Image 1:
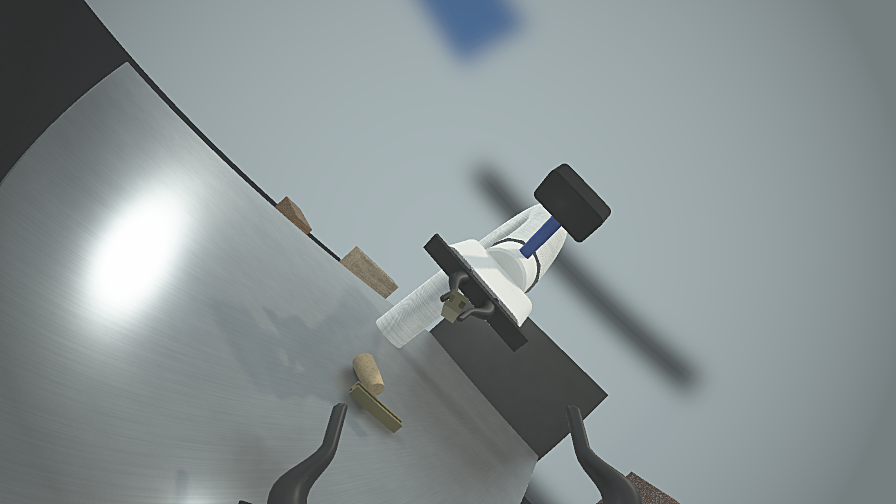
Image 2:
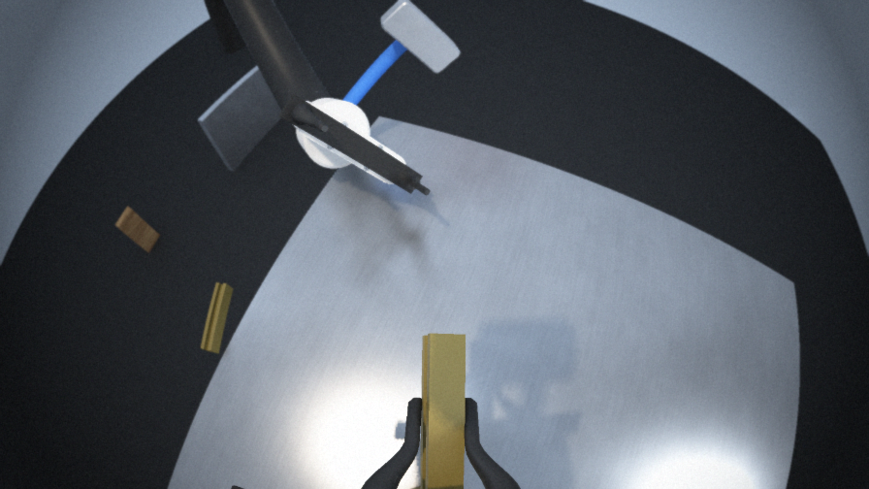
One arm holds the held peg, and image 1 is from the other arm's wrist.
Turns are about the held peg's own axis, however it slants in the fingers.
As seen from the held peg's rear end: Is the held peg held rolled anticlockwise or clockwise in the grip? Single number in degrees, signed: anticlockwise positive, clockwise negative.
-16

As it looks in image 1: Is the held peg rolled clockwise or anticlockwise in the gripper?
anticlockwise

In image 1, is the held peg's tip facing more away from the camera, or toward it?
toward
